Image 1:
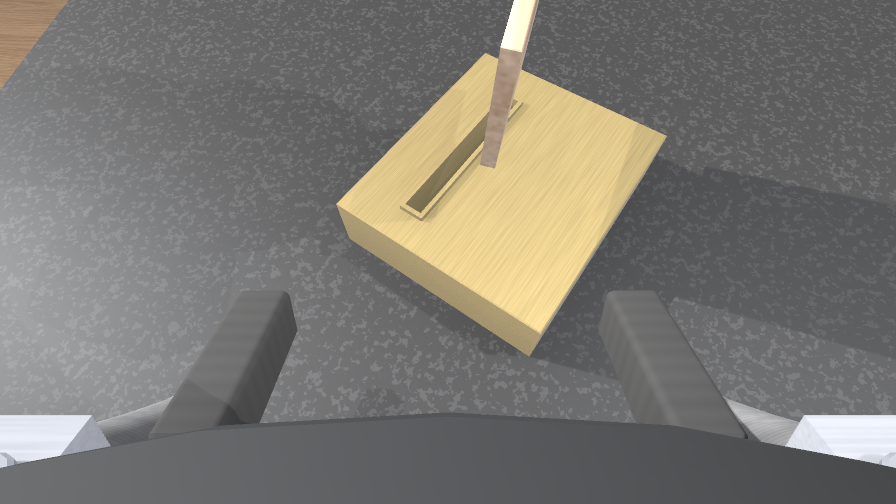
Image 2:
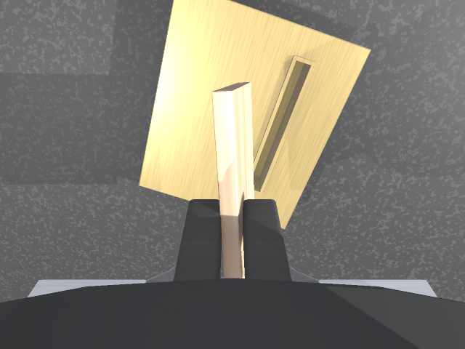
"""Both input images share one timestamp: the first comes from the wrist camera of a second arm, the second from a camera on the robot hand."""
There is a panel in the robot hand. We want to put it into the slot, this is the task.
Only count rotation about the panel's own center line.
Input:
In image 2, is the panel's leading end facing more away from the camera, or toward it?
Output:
Away
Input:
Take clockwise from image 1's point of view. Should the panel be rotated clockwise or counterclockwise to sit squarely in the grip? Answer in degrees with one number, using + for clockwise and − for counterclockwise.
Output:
+3
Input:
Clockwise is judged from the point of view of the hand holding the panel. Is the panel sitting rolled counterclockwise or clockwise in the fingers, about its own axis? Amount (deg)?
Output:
Counterclockwise, 3 degrees
